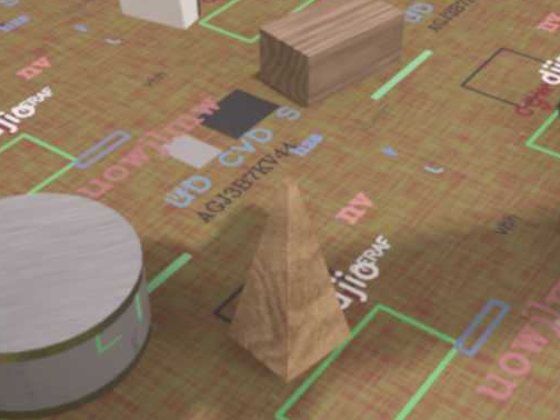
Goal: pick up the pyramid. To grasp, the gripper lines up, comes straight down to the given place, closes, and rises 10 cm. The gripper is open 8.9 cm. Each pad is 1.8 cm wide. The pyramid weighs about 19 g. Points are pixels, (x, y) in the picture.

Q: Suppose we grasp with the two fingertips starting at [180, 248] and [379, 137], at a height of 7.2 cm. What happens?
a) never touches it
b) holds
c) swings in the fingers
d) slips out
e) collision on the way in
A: b
